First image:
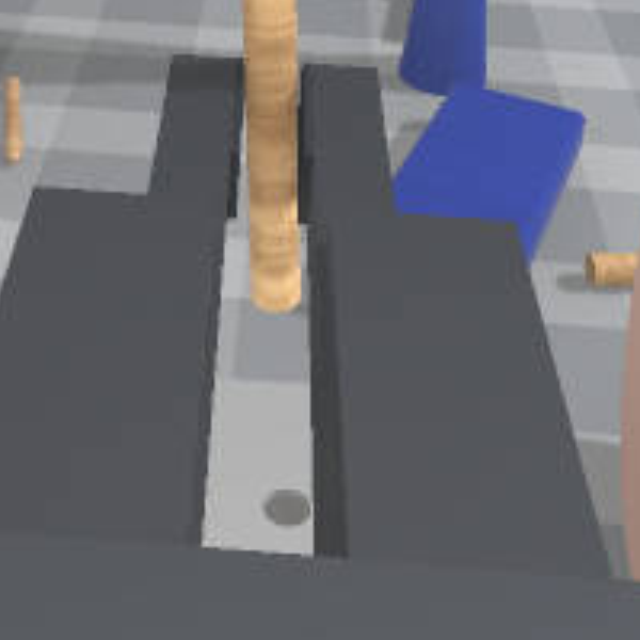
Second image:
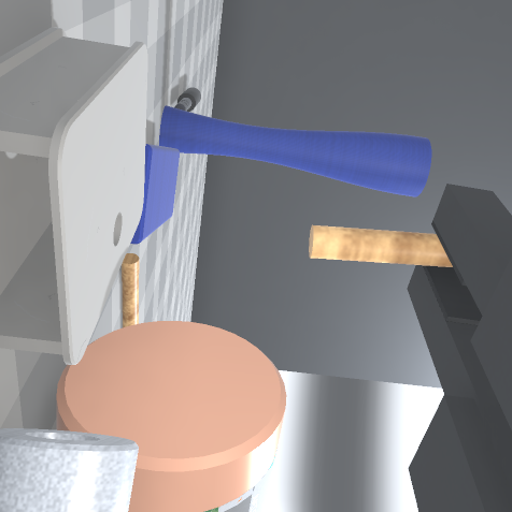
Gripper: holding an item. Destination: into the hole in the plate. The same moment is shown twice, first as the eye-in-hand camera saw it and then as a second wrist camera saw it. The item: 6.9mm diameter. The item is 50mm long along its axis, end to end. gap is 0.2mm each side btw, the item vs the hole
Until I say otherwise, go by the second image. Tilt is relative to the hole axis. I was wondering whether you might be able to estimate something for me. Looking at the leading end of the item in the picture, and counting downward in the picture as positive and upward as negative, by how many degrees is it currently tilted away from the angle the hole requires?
+4°
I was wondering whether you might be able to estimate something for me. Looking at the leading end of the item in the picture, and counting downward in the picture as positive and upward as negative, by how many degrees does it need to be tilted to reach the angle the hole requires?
-4°
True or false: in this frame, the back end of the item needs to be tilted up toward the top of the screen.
False
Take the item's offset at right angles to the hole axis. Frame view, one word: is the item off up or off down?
up
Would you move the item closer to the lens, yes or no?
No
